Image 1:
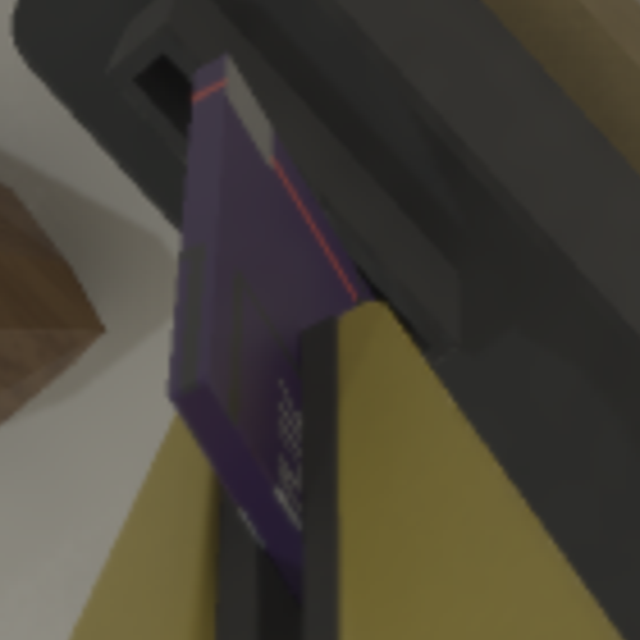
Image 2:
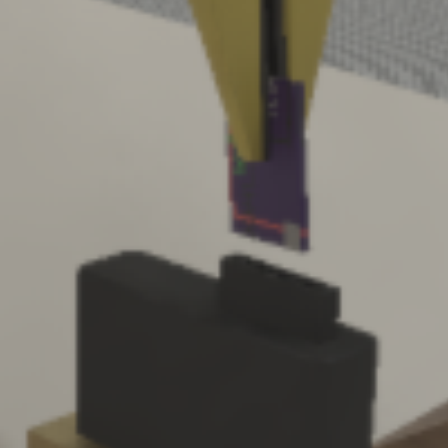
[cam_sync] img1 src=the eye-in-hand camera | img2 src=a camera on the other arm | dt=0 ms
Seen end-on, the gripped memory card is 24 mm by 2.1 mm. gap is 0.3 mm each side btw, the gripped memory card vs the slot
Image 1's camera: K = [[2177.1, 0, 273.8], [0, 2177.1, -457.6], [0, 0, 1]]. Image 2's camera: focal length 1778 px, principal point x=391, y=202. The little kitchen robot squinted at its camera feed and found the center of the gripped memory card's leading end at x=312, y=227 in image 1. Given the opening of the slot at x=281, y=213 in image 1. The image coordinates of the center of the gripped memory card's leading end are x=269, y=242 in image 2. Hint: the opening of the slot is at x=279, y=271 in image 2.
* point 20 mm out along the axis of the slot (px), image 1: x=251, y=366
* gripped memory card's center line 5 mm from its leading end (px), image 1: x=313, y=273
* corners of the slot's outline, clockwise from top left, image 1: x=131, y=79, x=163, y=51, x=431, y=346, x=398, y=373
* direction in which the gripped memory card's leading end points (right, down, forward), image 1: [0.00, -0.21, 0.98]
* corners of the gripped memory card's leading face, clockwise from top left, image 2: x=231, y=232, x=240, y=231, x=310, y=251, x=301, y=253
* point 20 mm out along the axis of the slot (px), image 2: x=283, y=172
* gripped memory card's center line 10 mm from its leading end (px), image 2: x=267, y=190
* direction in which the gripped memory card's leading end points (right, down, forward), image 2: [0.03, 0.98, 0.21]
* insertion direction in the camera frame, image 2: [-0.06, 0.95, 0.30]
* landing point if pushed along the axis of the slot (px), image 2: x=268, y=275
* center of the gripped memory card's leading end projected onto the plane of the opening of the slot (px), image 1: x=319, y=182
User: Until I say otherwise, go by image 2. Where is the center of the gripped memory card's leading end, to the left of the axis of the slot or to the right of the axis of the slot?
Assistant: left
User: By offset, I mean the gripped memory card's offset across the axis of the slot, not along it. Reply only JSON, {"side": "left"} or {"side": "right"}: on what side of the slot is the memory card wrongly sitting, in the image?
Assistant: {"side": "left"}
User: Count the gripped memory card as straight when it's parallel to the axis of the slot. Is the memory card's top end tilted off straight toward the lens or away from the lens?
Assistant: Away from the lens, 6 degrees.
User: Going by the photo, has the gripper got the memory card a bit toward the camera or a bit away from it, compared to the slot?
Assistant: A bit toward the camera, 2.3 mm.
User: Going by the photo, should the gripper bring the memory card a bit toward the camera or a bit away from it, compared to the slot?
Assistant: A bit away from the camera, 2.3 mm.
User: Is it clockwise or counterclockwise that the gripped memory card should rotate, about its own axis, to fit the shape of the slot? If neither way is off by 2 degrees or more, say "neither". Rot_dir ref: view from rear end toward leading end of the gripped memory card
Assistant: counterclockwise
